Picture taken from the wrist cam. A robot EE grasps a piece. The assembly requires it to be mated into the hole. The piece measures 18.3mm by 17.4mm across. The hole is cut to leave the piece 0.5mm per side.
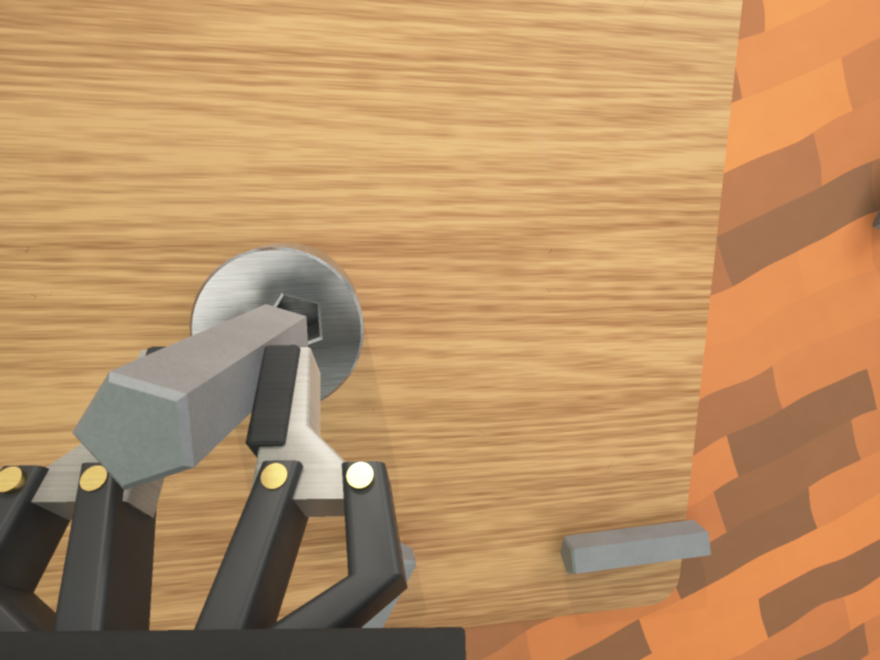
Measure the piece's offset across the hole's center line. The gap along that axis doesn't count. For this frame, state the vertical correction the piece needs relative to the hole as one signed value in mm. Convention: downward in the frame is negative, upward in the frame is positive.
-4.6 mm
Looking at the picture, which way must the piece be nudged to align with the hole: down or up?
Down
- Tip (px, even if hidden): (280, 336)
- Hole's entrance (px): (294, 322)
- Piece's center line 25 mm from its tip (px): (248, 357)
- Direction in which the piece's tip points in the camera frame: [0.00, -0.18, 0.98]
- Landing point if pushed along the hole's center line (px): (294, 309)
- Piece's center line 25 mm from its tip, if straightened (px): (268, 358)
